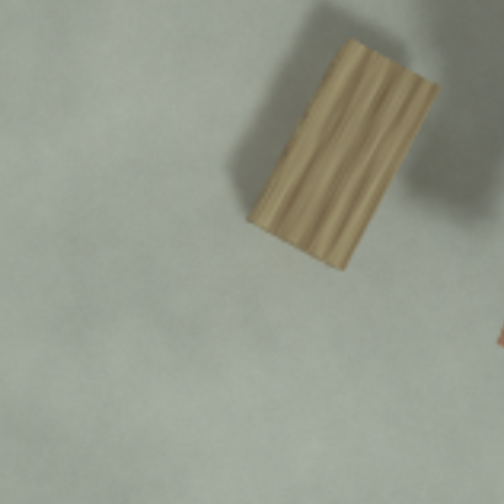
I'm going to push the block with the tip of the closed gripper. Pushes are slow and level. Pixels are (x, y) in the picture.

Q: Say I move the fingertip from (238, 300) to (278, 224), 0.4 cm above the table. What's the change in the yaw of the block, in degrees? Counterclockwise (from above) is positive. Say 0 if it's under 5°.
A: 0
